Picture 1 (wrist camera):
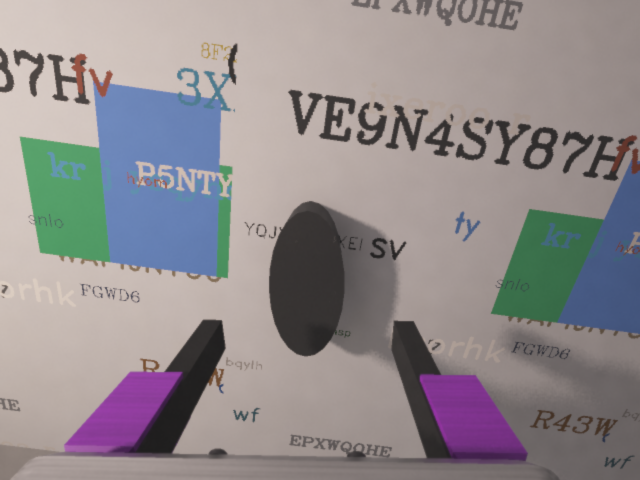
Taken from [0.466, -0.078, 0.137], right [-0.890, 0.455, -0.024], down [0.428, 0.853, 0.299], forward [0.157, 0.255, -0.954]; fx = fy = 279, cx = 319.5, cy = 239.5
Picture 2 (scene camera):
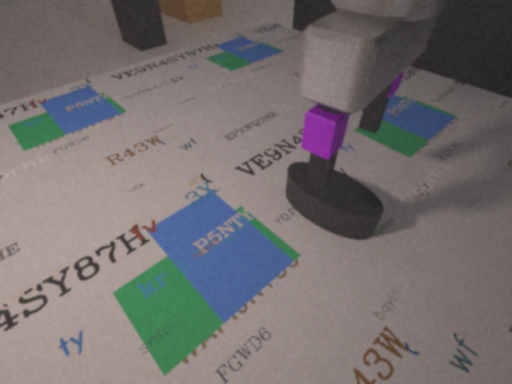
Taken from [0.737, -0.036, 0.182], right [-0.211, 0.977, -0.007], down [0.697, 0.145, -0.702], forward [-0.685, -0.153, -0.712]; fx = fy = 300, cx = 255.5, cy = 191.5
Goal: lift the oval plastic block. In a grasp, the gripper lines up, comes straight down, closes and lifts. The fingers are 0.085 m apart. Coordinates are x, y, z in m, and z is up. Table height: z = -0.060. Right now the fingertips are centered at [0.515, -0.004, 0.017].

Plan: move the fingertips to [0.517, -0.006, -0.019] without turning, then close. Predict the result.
The fingers miss it, and close on air.
